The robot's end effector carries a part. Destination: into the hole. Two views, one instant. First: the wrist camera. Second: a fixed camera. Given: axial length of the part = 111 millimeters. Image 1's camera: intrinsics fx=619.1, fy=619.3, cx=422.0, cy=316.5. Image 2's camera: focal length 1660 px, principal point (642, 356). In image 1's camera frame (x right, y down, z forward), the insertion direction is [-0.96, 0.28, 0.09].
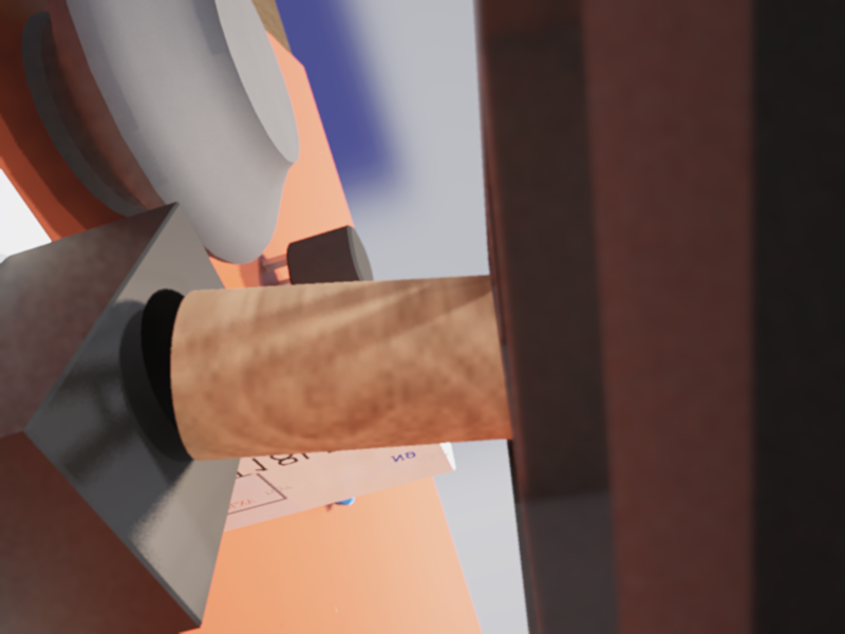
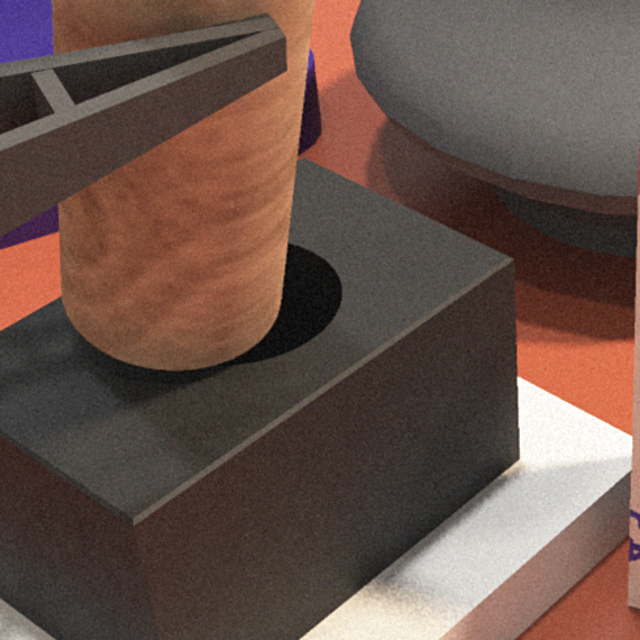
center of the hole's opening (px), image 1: (188, 364)
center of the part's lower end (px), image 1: (200, 374)
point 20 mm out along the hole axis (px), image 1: (289, 335)
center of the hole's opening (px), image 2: (237, 299)
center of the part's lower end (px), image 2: (173, 288)
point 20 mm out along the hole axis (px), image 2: (217, 180)
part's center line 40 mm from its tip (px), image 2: (182, 62)
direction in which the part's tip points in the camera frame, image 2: [-0.23, 0.64, 0.73]
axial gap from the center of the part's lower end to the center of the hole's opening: 5.7 mm
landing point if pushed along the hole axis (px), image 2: (179, 321)
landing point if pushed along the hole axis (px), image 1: (170, 383)

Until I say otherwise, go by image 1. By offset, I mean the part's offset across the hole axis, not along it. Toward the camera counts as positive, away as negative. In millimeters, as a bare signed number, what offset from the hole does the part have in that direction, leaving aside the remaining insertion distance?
8.4

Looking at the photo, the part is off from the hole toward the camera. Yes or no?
Yes

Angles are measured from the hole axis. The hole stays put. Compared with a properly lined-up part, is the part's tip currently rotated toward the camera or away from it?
The tip is rotated 8° toward the camera.

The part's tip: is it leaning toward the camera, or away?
toward

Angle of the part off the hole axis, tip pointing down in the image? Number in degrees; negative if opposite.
-13
